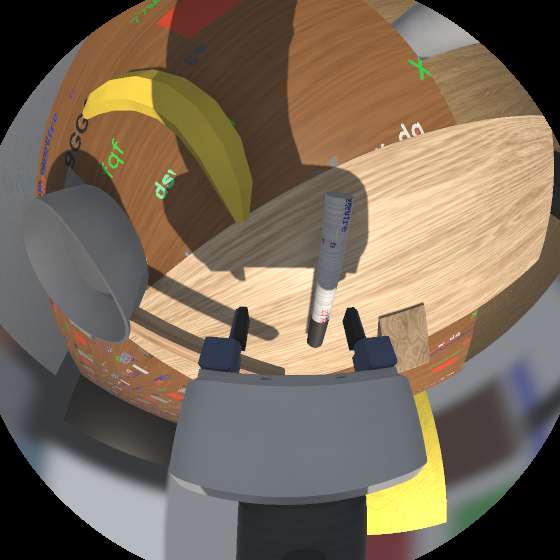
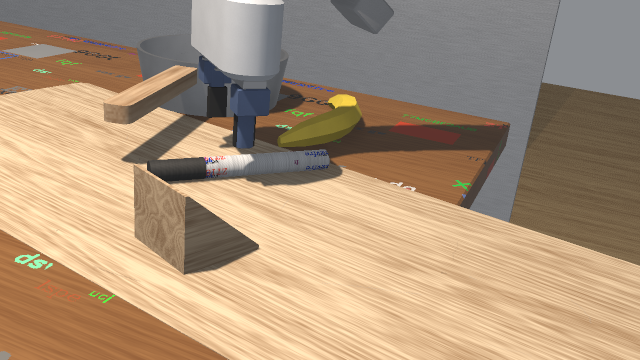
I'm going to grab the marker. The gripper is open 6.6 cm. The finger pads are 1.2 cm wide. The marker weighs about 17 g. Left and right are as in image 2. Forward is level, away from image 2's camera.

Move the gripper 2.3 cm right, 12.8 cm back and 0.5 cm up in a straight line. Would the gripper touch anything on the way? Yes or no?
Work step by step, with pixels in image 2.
Path of the gripper's tip: (229, 130) to (239, 192)
Height above the table: 2.9 cm to 3.4 cm
Nothing is in the way.
Answer: No
